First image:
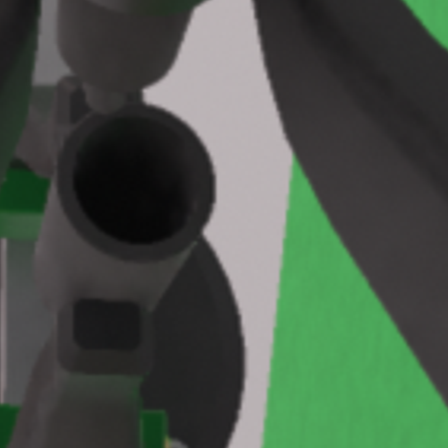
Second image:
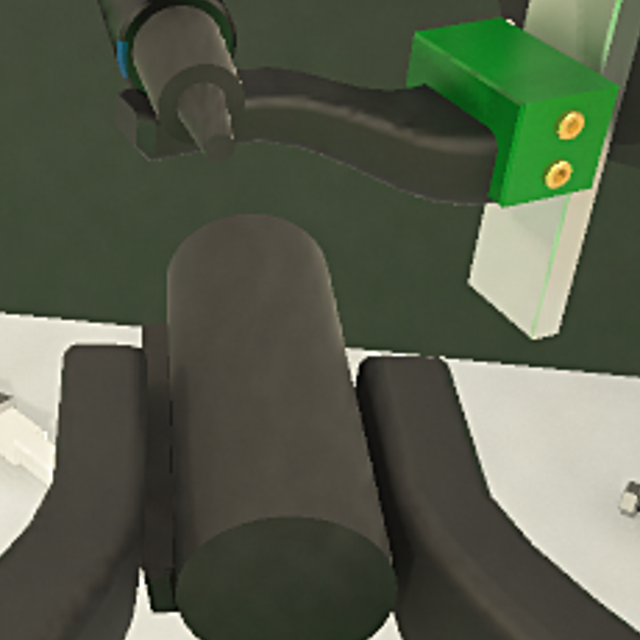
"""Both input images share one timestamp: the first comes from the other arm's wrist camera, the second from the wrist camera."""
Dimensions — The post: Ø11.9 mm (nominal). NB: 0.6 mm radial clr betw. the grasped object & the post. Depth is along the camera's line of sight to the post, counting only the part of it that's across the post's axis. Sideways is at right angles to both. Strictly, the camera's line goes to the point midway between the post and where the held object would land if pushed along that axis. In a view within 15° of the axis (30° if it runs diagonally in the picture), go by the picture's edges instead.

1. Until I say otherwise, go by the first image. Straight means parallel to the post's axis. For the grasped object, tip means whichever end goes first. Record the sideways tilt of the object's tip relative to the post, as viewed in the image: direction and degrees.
Right, 2°

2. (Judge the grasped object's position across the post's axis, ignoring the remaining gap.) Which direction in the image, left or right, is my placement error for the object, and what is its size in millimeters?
Right, 4.8 mm

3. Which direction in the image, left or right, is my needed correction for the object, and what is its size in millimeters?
Left, 4.8 mm

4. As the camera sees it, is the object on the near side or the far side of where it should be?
the far side

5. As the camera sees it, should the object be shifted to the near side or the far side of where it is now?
the near side

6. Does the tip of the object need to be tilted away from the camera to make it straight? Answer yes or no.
yes

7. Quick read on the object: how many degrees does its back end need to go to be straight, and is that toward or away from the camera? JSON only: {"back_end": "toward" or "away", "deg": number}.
{"back_end": "toward", "deg": 8}

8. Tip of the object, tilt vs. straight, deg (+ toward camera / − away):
8°
